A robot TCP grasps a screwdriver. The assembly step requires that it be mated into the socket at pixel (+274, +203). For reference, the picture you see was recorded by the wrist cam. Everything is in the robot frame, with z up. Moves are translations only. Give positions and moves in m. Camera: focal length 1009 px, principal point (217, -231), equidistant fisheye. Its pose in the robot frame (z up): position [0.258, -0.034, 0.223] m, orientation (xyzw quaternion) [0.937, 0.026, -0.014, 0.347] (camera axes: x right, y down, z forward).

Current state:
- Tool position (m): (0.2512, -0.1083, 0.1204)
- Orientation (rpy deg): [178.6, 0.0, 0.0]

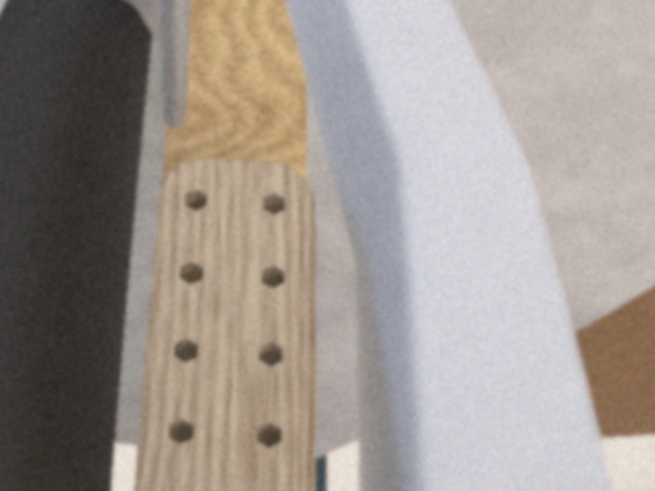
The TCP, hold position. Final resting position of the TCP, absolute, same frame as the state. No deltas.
(0.2512, -0.1083, 0.1204)
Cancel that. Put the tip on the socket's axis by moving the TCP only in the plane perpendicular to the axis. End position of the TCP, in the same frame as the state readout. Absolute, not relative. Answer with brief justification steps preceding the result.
Now at (0.2512, -0.1083, 0.1204)
Move by (0.0230, 0.0000, 0.0098)
x: 0.2512 + 0.0230 = 0.2742
y: -0.1083 + 0.0000 = -0.1083
z: 0.1204 + 0.0098 = 0.1302
Answer: (0.2742, -0.1083, 0.1302)
